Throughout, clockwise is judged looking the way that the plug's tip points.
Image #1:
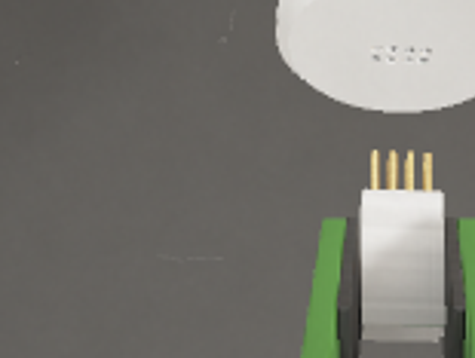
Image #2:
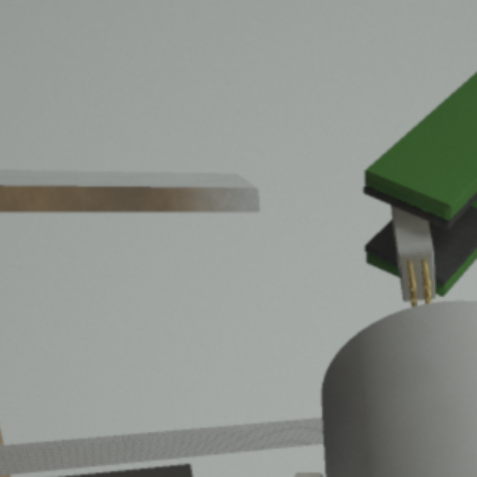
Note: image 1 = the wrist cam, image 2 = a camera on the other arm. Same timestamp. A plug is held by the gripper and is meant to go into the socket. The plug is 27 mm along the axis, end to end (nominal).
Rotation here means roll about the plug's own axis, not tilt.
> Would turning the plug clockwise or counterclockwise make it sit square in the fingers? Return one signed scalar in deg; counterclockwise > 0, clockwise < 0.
+5
